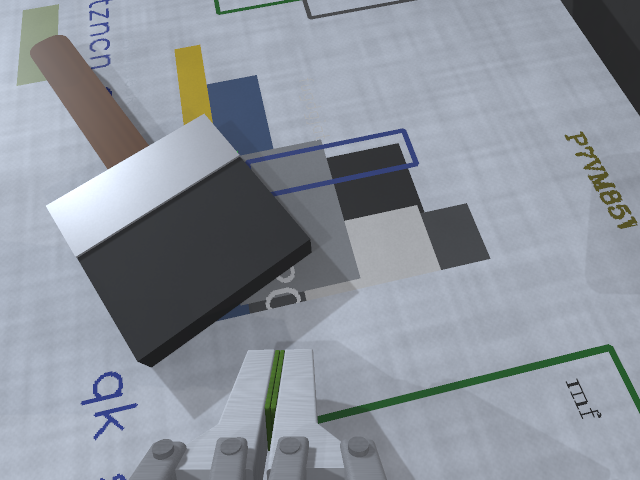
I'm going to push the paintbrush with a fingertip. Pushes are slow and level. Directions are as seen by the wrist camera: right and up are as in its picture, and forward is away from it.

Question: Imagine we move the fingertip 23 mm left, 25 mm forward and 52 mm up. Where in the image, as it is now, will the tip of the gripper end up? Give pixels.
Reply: (226, 211)

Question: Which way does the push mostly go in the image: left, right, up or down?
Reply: up

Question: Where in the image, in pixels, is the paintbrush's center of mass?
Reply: (149, 187)

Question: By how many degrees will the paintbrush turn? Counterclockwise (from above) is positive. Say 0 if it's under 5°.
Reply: 10

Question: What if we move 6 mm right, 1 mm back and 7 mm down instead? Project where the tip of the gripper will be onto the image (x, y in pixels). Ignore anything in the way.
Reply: (301, 391)
